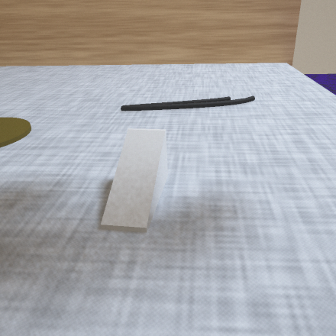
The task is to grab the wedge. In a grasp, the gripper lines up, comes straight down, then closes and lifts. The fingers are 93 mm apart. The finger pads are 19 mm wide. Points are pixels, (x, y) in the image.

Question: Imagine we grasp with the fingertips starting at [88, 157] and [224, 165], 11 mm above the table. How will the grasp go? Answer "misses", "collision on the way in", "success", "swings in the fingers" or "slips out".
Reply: success
